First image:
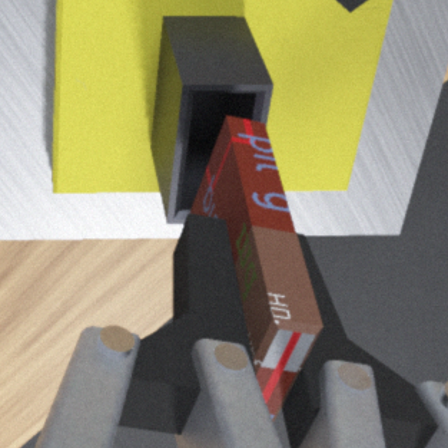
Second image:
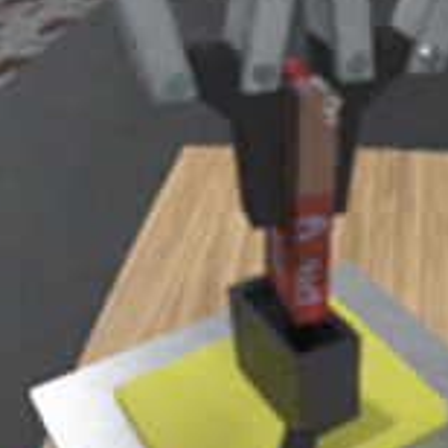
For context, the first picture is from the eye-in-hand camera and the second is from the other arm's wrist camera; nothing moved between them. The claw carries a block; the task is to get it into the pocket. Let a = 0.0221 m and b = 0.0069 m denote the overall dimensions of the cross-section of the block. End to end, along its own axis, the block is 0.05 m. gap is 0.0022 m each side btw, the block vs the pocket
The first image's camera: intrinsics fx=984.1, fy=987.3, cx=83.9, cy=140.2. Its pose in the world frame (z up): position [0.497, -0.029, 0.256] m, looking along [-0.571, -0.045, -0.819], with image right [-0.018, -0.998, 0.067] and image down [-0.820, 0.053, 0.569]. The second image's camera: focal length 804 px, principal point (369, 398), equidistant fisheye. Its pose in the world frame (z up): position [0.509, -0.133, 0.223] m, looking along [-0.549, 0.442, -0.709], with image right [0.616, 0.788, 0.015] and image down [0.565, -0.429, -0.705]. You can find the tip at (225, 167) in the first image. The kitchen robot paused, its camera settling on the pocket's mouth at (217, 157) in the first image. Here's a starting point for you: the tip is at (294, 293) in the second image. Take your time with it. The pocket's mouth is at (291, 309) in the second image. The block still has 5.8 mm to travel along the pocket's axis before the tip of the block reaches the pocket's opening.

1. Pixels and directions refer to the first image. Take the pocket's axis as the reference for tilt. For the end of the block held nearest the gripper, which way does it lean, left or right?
left

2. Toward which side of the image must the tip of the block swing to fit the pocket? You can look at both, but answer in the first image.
Left

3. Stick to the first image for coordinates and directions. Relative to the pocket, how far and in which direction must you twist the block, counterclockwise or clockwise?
Twist it 11° counterclockwise.

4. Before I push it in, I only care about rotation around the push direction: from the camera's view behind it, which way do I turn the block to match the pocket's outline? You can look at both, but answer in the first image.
Counterclockwise
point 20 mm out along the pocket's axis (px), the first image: (239, 228)
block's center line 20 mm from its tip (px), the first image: (240, 241)
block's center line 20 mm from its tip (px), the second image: (295, 212)
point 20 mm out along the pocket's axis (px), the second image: (286, 233)
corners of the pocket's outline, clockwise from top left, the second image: (240, 288), (283, 271), (345, 332), (300, 352)
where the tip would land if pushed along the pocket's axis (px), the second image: (295, 314)
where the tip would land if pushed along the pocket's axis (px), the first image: (219, 148)

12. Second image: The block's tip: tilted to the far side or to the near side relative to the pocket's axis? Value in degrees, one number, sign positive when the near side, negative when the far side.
2

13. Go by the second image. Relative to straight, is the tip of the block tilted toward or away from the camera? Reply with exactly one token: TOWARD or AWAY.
TOWARD

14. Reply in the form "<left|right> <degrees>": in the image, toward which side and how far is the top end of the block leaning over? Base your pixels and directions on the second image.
right 3

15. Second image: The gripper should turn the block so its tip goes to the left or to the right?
So the tip goes to the right.
